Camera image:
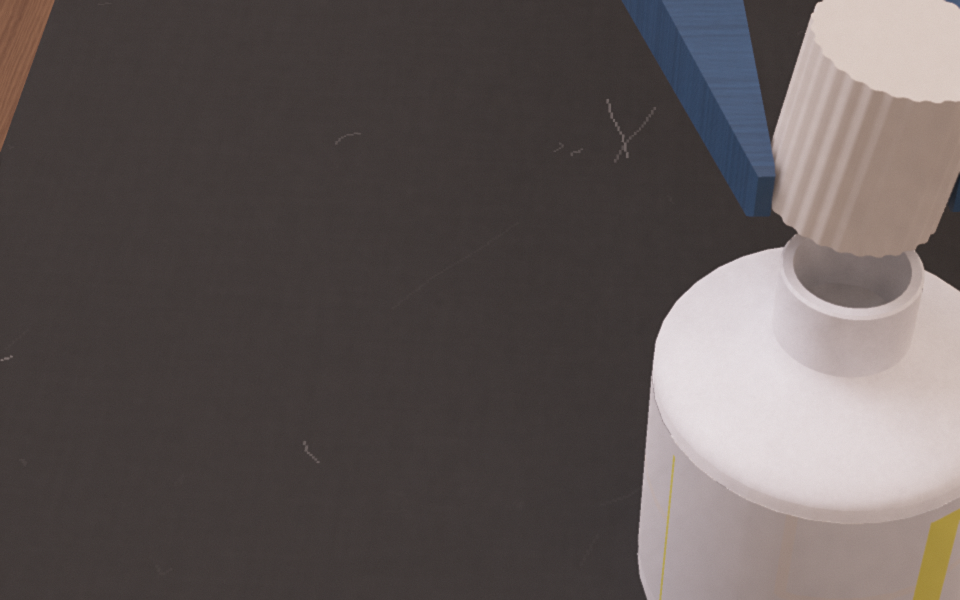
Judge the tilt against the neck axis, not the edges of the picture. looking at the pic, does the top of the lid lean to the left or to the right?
right
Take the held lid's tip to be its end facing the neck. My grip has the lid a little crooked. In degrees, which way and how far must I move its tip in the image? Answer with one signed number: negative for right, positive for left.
-7.9°
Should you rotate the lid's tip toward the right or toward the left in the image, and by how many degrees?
Toward the right, 7.9°
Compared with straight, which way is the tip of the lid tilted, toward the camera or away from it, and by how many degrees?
Toward the camera, 2.4°
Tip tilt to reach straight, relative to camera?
2.4° away from the camera.
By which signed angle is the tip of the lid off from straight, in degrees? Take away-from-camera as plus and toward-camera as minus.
-2.4°
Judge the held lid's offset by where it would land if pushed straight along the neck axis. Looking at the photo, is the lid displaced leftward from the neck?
Yes
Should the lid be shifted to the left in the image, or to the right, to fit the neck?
It should be shifted to the right.
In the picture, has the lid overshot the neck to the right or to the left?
It has overshot to the left.
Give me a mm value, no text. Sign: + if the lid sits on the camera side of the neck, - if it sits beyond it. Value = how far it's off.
-4.5
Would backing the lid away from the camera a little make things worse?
Yes
